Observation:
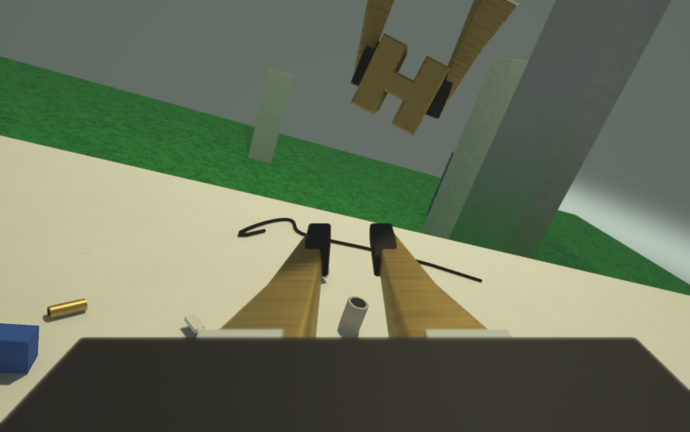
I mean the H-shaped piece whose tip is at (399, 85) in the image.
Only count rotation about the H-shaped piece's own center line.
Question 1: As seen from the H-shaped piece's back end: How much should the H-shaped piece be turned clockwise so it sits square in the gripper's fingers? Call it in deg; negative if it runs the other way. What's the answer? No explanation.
4
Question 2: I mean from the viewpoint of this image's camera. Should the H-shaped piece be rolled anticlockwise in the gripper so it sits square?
yes
